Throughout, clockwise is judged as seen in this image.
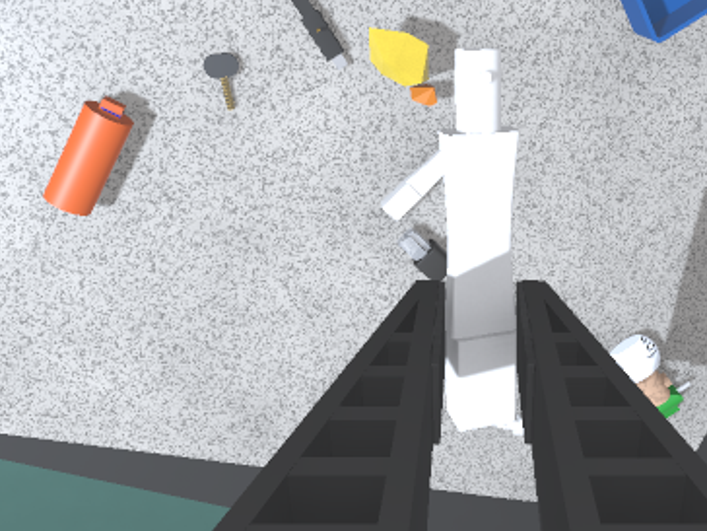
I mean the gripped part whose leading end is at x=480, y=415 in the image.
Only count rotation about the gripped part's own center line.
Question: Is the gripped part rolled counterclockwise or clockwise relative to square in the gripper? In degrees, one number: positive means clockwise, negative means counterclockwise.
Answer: -18.4
